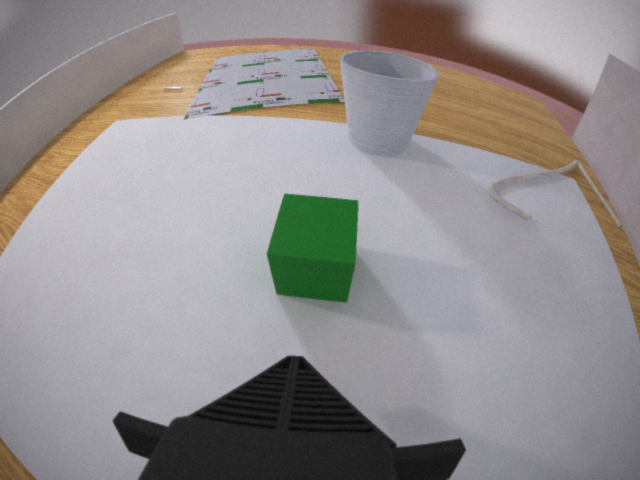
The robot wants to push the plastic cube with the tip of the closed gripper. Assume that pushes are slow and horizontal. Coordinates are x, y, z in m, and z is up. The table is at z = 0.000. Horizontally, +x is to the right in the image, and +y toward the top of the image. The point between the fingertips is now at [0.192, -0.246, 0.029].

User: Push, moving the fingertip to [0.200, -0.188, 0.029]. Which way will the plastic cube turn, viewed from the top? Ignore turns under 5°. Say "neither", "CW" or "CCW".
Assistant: neither
